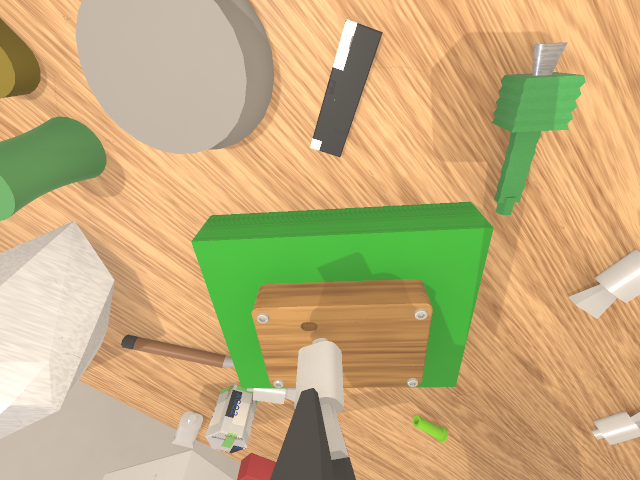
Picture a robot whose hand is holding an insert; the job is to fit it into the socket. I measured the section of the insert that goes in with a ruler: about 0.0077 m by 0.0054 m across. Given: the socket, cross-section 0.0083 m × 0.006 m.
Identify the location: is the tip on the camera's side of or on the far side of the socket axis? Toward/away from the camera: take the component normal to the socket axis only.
Far side
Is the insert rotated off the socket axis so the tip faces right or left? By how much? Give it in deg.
Left, 2°
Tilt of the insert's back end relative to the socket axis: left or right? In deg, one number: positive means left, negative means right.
-2
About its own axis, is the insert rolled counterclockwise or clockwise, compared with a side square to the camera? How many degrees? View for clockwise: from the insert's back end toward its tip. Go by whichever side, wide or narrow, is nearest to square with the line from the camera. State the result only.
Counterclockwise, 29°
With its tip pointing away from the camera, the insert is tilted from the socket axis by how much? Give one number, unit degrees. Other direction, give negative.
-6
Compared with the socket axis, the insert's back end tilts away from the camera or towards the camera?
Away
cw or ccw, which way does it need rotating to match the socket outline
cw
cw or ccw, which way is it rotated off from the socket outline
ccw
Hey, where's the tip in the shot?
(320, 341)
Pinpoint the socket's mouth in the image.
(309, 326)
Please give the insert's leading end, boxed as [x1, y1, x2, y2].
[312, 337, 328, 345]
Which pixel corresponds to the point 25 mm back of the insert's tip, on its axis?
(319, 395)
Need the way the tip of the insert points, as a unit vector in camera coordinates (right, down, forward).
[0.02, -0.61, 0.79]
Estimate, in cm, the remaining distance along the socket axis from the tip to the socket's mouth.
0.76 cm
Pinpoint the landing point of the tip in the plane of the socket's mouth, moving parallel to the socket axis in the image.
(321, 329)
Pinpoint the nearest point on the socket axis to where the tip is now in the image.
(307, 339)
